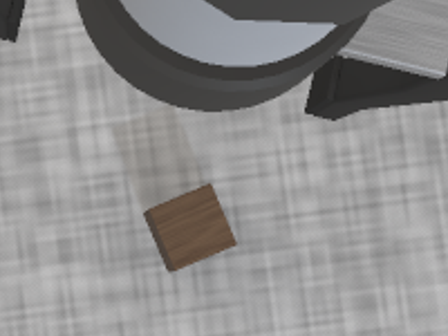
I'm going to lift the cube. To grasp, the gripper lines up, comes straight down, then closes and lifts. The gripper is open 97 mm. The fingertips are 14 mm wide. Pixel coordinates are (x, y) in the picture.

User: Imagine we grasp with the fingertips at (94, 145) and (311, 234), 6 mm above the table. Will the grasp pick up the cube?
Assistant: No
